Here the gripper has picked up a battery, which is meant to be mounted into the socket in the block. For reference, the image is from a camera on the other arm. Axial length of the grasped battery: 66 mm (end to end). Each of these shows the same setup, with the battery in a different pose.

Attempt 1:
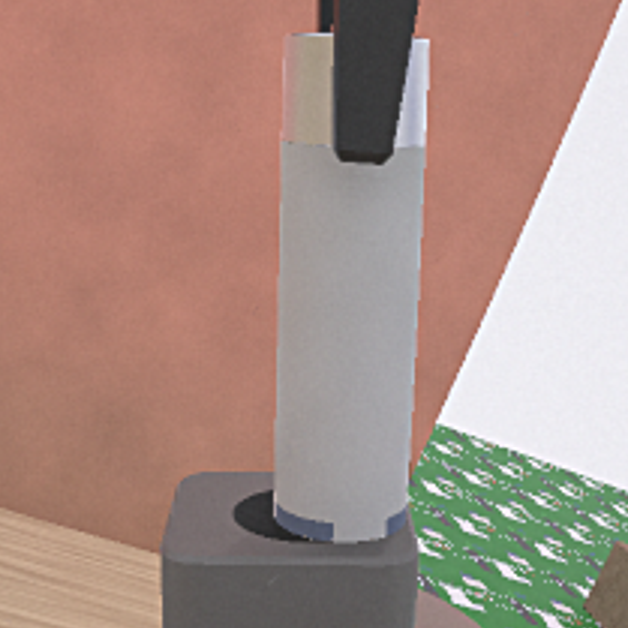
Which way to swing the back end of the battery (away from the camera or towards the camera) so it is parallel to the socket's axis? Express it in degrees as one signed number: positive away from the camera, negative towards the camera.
+1

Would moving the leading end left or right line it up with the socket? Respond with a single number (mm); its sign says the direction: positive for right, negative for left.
-4.5

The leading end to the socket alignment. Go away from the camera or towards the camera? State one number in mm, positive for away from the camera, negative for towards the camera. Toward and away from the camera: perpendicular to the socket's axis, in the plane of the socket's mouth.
+2.4

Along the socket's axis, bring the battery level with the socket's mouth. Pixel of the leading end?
(339,520)

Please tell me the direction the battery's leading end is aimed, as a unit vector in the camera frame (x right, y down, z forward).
[-0.02, 0.95, 0.31]

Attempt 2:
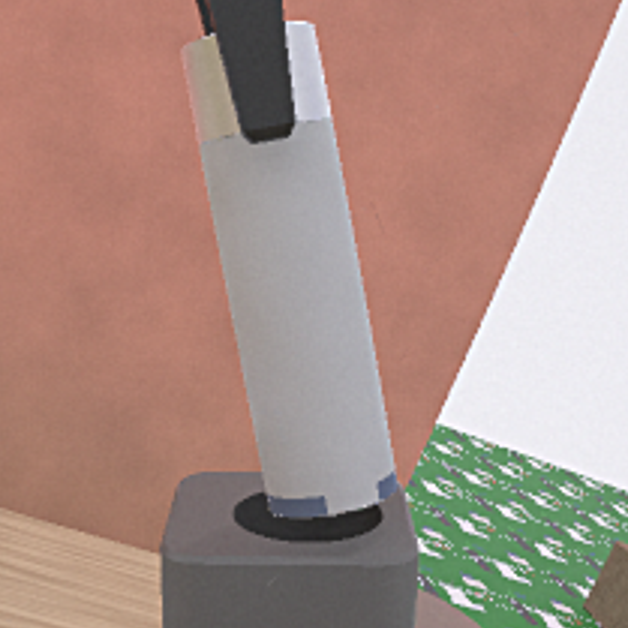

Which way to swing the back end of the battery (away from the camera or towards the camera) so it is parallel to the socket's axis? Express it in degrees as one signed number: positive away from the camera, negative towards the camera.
-6

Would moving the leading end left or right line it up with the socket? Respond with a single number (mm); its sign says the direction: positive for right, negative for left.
-3.6

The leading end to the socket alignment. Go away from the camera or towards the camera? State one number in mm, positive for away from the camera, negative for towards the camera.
-0.2

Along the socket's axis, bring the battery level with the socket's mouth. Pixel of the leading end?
(333,513)

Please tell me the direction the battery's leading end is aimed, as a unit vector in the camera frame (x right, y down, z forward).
[0.19, 0.97, 0.18]

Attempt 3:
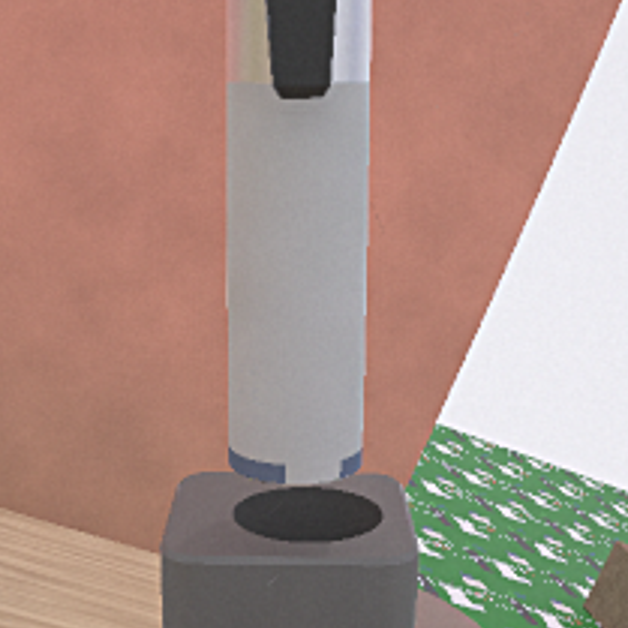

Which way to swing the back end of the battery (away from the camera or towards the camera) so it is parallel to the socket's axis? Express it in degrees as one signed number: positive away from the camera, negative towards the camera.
0

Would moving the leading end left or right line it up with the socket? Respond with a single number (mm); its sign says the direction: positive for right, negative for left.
+1.8

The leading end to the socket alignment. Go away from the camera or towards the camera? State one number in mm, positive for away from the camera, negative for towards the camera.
+1.2

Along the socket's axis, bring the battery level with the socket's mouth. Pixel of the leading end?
(294,516)

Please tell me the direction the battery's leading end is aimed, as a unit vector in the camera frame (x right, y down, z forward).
[0.00, 0.95, 0.30]

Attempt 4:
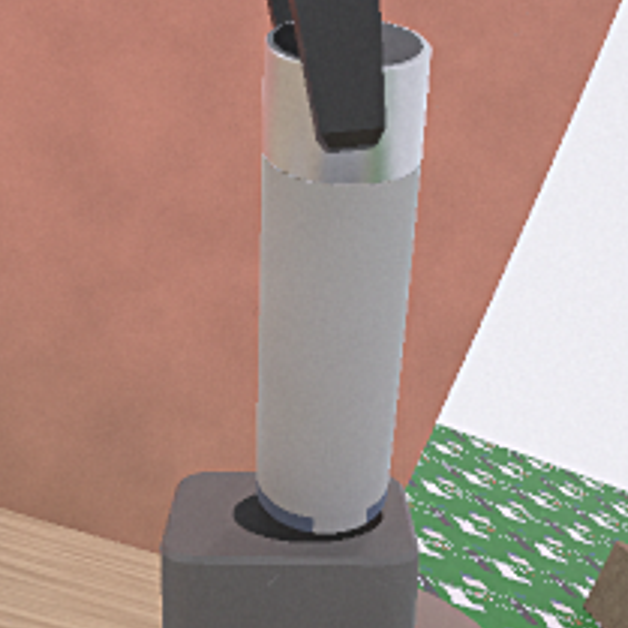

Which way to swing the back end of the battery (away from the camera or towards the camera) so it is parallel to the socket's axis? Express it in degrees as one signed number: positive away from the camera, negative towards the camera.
+20

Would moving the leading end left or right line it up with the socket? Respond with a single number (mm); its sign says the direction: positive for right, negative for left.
-1.9

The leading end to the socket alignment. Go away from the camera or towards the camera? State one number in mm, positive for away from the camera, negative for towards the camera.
-0.4

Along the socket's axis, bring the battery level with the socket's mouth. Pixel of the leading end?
(321,512)

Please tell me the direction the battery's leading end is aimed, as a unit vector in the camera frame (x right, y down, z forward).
[-0.02, 0.79, 0.61]

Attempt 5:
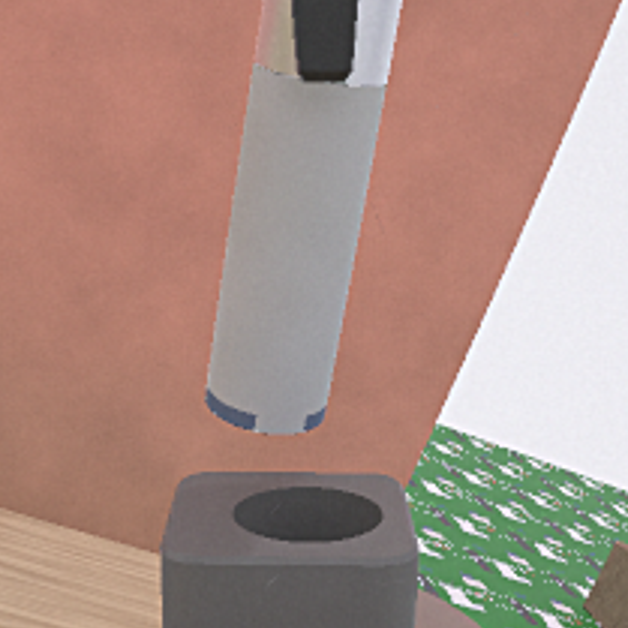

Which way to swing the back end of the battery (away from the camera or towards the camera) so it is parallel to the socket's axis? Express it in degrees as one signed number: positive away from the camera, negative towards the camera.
+9

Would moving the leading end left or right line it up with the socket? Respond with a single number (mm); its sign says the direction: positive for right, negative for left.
+6.4

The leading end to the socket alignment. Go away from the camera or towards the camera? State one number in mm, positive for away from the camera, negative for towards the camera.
-16.2

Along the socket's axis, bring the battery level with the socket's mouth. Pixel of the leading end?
(264,473)

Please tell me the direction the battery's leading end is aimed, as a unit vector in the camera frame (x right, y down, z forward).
[-0.15, 0.88, 0.45]

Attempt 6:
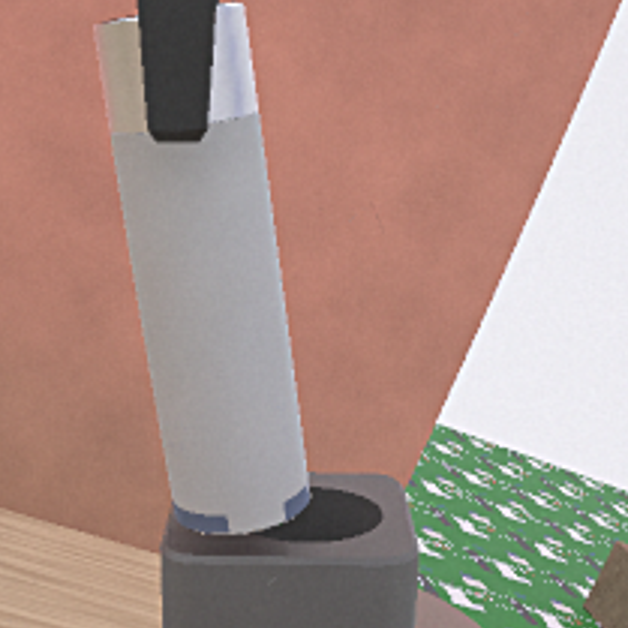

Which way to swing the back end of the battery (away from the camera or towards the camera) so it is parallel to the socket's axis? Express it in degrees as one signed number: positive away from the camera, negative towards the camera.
+3

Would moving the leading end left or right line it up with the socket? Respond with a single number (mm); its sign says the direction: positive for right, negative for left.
+8.9

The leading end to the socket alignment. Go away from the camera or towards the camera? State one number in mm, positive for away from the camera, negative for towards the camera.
+6.6

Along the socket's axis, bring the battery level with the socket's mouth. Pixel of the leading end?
(243,530)

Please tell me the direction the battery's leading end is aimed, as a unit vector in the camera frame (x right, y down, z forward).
[0.13, 0.93, 0.34]

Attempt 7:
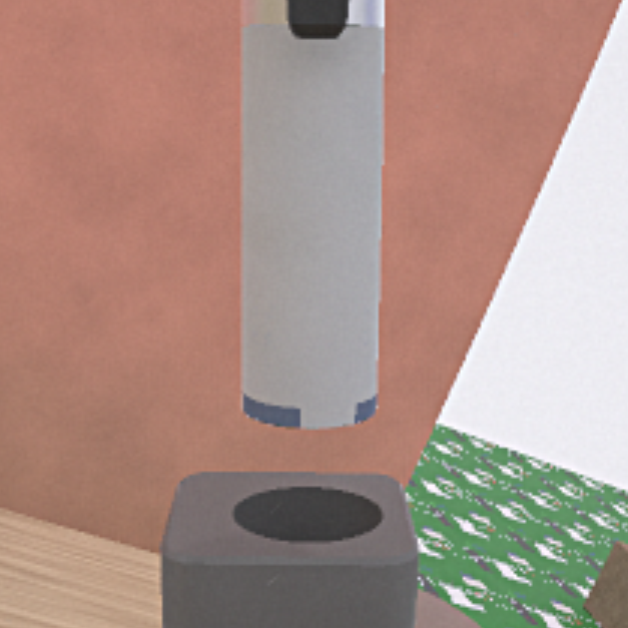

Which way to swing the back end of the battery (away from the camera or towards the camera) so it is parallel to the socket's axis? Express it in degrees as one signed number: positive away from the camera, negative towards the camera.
0

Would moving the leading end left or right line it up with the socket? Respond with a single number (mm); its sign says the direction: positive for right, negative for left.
0.0

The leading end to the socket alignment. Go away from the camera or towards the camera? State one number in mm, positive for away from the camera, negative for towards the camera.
0.0

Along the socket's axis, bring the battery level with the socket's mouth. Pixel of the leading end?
(307,513)

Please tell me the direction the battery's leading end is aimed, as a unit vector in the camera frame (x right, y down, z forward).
[0.00, 0.95, 0.30]
